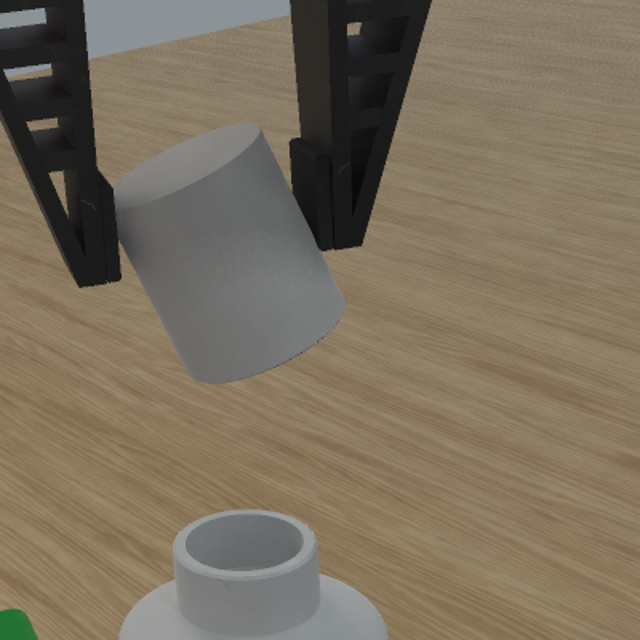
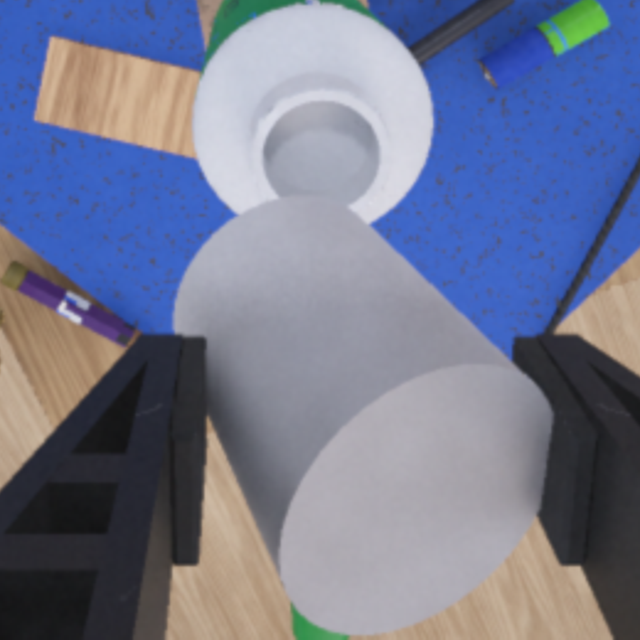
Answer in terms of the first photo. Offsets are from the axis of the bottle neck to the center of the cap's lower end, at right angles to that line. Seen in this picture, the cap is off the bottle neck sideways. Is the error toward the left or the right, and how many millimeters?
Toward the right, 5.5 mm
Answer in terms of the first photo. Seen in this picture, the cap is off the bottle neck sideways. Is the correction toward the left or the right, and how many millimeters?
Toward the left, 5.5 mm
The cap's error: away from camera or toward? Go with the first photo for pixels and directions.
Away from the camera.
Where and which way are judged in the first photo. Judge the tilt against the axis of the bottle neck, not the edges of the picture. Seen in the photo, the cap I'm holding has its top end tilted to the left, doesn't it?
Yes
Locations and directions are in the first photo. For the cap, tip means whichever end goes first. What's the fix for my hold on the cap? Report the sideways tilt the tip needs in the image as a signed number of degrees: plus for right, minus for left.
-21°
